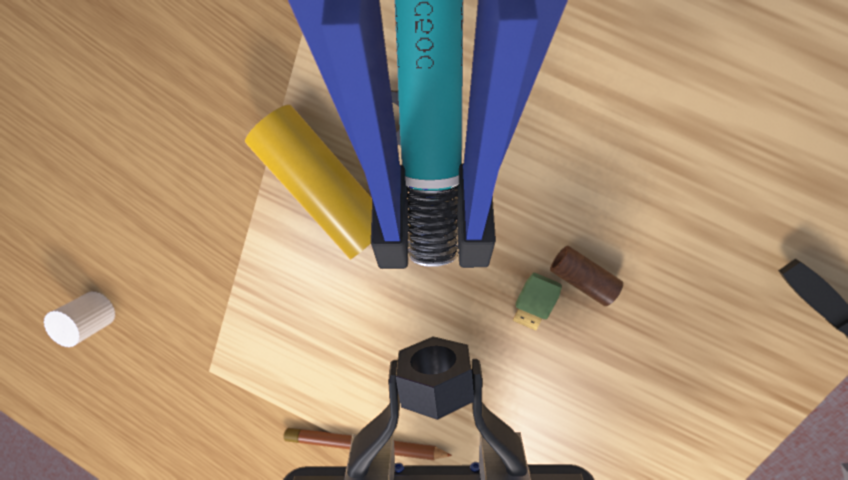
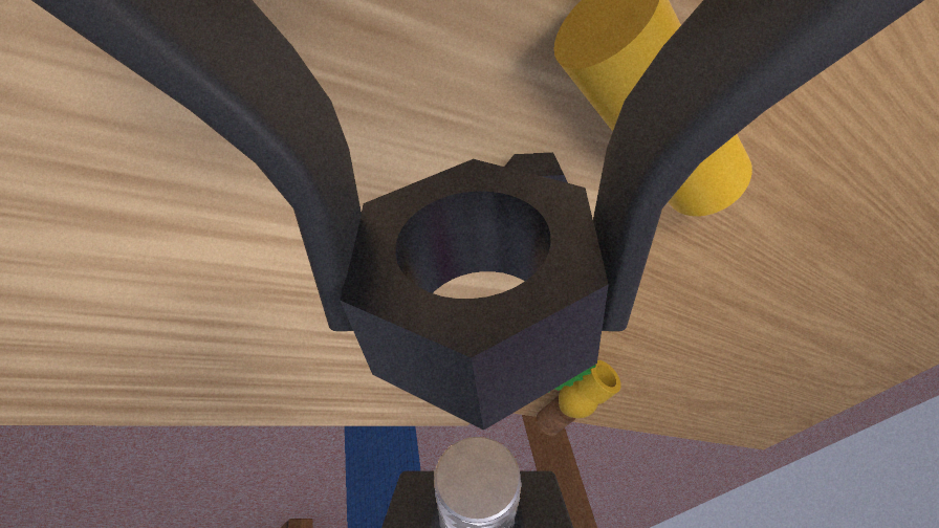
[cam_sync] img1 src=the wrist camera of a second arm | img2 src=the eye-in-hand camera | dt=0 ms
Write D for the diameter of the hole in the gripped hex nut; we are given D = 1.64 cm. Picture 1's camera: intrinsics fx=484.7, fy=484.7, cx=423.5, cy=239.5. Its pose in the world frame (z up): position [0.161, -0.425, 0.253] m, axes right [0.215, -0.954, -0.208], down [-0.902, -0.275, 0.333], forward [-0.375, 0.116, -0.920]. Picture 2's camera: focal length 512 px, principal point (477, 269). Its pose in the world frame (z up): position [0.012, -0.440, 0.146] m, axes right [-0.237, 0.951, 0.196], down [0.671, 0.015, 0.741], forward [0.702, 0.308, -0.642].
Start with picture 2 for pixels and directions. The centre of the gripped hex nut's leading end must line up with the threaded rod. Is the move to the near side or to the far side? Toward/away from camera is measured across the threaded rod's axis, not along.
Near side
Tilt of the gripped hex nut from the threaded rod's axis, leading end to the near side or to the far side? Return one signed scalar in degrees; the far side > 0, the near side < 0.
1
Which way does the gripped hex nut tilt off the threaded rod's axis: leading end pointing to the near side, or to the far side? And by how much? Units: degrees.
1° to the far side
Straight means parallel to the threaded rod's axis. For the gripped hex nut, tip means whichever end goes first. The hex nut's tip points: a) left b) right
b
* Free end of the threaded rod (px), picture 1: (433, 256)
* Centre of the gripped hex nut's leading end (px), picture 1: (433, 359)
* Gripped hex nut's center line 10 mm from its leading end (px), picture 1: (436, 382)
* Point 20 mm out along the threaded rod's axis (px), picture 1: (434, 311)
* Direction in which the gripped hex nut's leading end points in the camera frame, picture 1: [-0.11, -0.92, -0.38]
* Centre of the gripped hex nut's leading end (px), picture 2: (482, 319)
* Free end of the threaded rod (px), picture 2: (477, 476)
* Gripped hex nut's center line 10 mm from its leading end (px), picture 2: (475, 263)
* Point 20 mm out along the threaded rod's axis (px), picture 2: (477, 420)
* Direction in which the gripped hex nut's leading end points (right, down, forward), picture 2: [0.09, 0.69, 0.72]
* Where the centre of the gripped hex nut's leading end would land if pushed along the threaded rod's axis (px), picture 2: (481, 463)
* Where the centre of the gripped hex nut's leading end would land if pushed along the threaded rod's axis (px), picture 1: (431, 253)
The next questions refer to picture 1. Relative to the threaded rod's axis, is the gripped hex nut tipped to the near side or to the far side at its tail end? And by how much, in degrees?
1° to the near side
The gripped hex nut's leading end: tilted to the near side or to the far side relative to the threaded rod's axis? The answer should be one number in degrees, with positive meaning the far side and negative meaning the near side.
1
